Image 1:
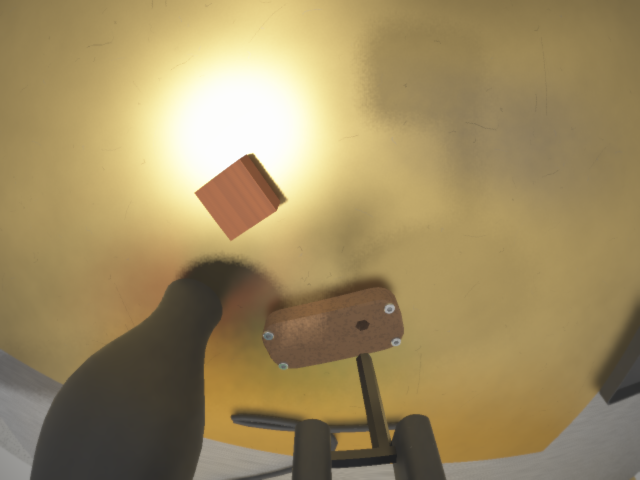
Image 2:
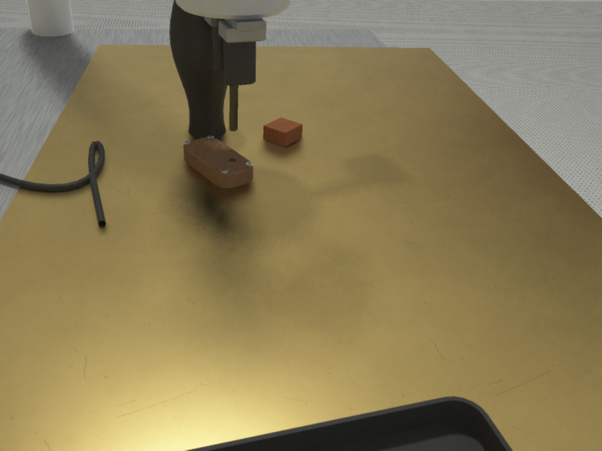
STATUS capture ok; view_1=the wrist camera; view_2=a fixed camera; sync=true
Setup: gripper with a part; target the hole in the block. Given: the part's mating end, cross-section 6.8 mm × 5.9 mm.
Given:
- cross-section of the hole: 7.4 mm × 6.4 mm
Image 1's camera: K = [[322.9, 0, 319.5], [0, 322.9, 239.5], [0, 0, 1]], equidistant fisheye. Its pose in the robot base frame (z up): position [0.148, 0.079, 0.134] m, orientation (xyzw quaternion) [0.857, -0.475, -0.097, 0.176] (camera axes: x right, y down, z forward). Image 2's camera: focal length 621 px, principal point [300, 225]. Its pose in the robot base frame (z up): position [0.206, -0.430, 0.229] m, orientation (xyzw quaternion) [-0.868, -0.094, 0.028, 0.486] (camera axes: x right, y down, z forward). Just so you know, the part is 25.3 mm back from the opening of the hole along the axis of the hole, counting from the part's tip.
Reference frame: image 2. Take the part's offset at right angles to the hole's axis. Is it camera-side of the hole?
No.
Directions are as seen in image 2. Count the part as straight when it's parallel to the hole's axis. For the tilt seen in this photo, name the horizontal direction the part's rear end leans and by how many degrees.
Right, 2°
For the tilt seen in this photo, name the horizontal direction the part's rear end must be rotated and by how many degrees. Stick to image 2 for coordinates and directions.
Left, 2°
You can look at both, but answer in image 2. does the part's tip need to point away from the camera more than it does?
no
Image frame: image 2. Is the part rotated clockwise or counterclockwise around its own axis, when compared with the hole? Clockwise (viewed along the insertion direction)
Clockwise
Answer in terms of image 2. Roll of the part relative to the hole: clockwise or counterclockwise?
Clockwise
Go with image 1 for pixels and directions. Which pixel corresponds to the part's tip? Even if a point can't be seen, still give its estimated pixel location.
[363, 357]
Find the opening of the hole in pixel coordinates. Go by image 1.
[362, 325]
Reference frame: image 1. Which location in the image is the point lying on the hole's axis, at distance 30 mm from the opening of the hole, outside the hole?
[370, 368]
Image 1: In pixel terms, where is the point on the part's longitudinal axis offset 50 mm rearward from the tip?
[384, 457]
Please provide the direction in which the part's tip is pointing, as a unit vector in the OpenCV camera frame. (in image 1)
[-0.04, -0.38, 0.93]
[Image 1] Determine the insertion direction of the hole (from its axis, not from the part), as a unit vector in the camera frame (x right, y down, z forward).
[0.00, -0.39, 0.92]
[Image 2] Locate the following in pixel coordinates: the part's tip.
[233, 129]
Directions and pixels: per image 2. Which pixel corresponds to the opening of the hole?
[232, 160]
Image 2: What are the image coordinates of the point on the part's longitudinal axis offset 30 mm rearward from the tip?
[233, 93]
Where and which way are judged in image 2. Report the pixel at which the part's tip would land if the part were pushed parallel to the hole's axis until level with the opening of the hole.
[233, 158]
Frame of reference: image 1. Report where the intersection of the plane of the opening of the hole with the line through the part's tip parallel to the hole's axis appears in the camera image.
[357, 322]
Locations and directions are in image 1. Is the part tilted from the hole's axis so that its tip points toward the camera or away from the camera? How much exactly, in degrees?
Away, 1 deg
